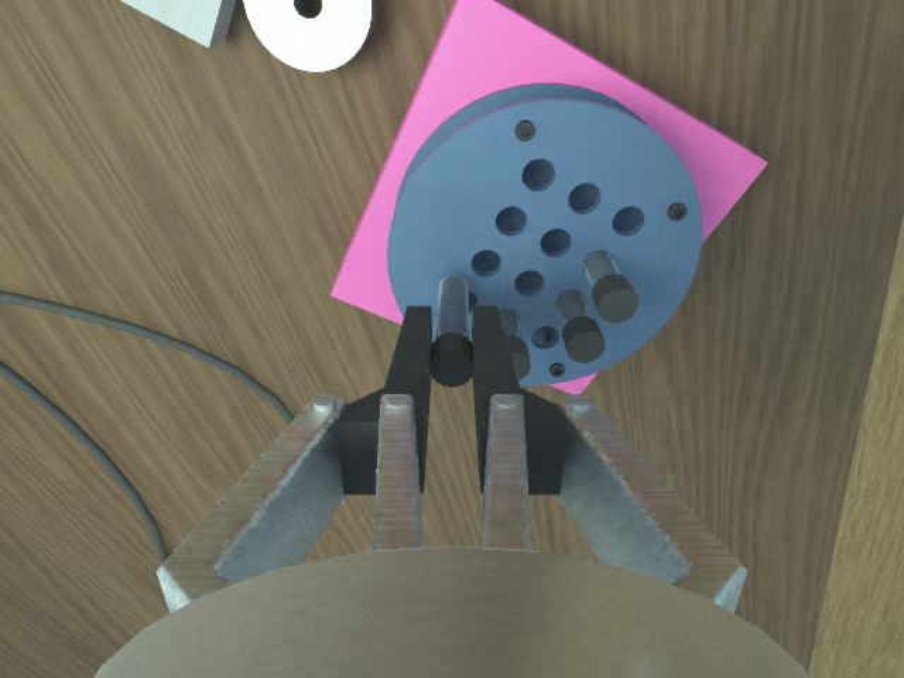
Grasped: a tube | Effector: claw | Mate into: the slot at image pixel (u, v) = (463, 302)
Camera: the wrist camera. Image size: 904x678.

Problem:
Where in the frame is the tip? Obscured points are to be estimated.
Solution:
x=453, y=285
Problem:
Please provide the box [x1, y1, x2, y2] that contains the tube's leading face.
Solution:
[440, 273, 466, 296]
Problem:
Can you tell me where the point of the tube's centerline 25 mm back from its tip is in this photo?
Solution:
x=452, y=321
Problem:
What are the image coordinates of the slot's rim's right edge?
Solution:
x=478, y=302
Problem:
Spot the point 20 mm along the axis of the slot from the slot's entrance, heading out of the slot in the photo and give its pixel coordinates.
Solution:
x=464, y=332
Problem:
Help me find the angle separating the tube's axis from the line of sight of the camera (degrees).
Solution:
27
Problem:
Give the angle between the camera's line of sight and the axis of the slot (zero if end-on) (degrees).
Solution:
31
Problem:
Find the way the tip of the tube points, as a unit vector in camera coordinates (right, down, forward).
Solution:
[0.01, -0.54, 0.84]
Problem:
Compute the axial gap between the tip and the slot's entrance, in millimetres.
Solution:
2.0
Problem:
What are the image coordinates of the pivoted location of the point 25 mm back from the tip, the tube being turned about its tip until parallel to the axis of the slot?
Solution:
x=453, y=323
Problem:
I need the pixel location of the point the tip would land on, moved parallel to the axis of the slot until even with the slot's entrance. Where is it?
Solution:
x=453, y=282
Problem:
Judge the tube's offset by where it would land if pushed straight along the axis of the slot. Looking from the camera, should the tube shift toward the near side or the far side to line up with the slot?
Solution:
Far side
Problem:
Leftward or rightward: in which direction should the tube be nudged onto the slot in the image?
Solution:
Rightward
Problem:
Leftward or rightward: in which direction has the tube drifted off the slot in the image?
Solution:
Leftward
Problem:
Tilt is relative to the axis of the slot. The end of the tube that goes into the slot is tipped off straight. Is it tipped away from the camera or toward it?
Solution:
away
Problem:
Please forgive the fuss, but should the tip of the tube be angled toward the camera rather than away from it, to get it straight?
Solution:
Yes
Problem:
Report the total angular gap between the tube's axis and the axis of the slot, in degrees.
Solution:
2
